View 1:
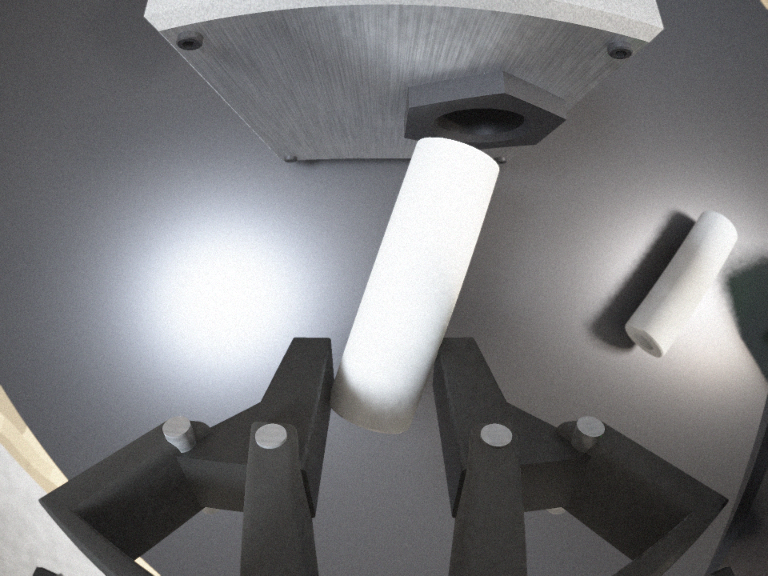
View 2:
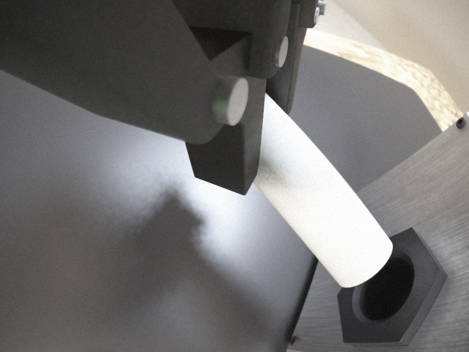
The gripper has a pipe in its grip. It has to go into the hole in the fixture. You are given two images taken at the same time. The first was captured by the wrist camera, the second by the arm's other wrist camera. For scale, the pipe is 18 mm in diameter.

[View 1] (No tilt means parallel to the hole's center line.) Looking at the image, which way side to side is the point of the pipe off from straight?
Right

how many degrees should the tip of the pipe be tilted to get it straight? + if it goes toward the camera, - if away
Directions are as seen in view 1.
+5°

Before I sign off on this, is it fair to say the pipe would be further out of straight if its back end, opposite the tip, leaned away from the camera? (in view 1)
No

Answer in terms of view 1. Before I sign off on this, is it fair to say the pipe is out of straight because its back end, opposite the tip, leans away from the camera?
No

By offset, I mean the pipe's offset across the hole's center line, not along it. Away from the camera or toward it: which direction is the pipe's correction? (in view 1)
Toward the camera.

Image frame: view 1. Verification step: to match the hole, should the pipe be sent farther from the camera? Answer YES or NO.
NO

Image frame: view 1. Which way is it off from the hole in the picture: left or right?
Left
